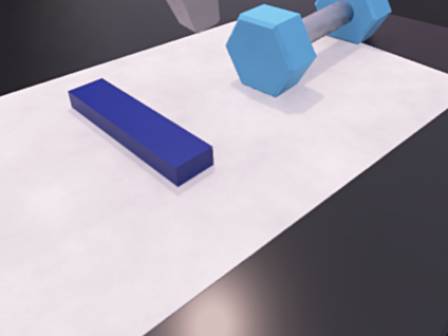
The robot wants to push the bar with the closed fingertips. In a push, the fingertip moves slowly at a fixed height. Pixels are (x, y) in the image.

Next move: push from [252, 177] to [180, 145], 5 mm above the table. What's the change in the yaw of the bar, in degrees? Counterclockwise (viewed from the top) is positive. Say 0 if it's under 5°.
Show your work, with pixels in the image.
In the image, it goes mostly left.
The center of mass is at [134, 124].
The push's line passes through the center of mass.
Pushing left, through the center of mass, slides it with almost no turn.
Answer: 0
